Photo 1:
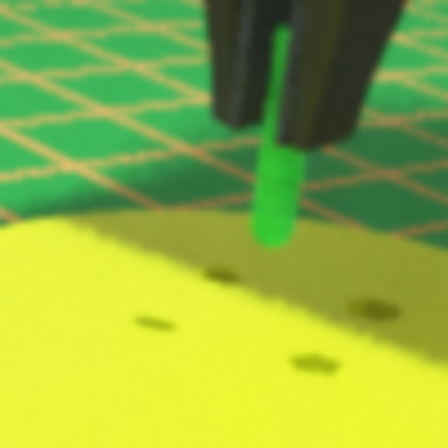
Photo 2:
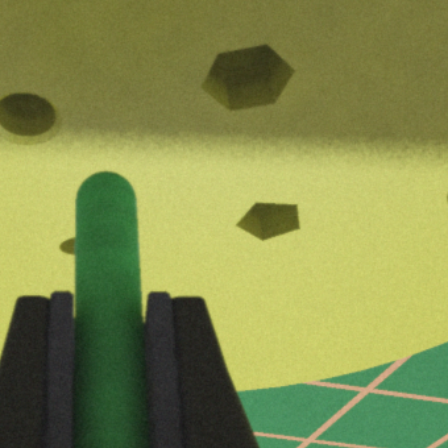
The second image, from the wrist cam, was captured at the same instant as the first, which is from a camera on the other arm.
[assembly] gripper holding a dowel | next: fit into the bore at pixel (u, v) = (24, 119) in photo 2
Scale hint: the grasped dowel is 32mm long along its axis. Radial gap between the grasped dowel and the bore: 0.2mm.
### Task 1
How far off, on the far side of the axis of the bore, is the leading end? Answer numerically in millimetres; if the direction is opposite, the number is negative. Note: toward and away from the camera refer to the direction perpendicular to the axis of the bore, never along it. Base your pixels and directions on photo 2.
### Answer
0.6
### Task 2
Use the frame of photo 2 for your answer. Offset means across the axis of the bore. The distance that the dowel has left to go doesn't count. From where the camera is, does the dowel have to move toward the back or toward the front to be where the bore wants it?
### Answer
front
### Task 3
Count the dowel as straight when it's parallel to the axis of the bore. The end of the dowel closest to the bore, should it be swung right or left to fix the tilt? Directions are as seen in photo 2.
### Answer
It should be swung right.
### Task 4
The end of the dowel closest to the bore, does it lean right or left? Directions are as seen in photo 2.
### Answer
It leans left.
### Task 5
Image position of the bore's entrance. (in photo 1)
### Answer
(221, 273)
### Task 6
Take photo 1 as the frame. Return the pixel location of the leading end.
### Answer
(269, 246)
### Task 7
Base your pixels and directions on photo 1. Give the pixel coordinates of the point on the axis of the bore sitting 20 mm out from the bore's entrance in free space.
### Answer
(234, 145)
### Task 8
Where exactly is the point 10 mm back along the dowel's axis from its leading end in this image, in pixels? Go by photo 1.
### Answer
(278, 181)
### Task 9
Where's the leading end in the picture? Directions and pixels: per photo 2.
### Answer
(105, 178)
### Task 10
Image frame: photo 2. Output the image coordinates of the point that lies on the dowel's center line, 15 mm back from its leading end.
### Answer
(108, 297)
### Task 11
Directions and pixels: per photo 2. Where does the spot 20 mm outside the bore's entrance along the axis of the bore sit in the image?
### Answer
(7, 266)
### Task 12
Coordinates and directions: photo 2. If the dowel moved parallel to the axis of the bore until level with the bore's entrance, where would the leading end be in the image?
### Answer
(106, 129)
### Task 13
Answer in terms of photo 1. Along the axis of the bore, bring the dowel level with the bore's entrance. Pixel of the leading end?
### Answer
(264, 293)
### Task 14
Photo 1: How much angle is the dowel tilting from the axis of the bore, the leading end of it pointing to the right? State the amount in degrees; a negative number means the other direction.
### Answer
-2
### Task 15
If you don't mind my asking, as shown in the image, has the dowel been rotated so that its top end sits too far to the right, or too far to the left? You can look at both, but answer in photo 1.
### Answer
Its top end sits 2° too far to the right.
